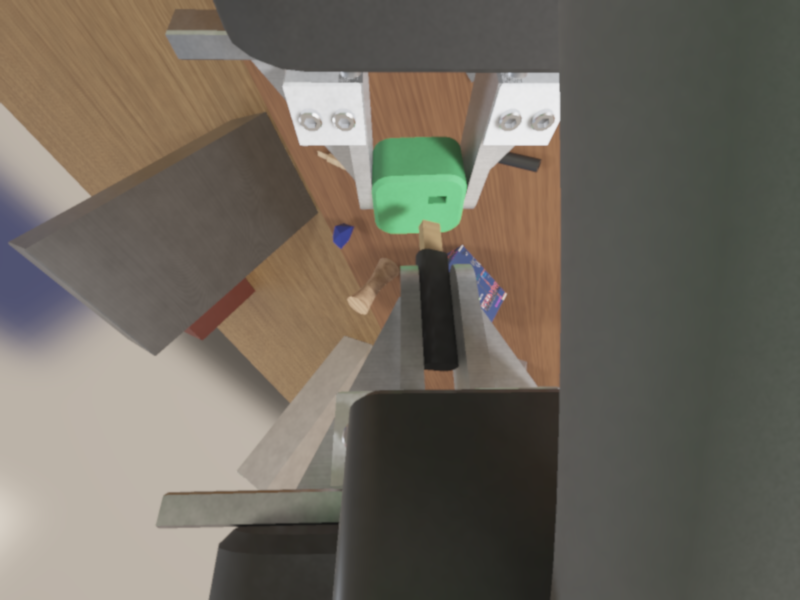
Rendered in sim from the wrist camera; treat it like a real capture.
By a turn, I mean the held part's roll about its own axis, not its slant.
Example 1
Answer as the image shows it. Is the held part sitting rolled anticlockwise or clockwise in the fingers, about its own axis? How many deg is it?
22 degrees clockwise
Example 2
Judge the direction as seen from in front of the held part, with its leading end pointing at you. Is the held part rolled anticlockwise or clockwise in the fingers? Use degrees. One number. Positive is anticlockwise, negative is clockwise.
22
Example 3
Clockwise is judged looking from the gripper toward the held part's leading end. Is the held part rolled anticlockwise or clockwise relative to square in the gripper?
Clockwise
